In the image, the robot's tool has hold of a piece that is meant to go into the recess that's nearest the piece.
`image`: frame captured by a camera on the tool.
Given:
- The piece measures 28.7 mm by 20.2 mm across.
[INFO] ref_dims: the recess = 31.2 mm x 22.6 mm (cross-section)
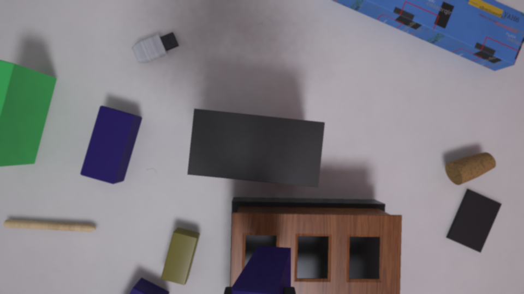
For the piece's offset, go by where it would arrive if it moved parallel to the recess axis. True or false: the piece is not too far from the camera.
True
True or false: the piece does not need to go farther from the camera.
False
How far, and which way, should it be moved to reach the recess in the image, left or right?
8.2 mm left
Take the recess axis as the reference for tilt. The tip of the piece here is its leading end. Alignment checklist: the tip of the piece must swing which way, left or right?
left
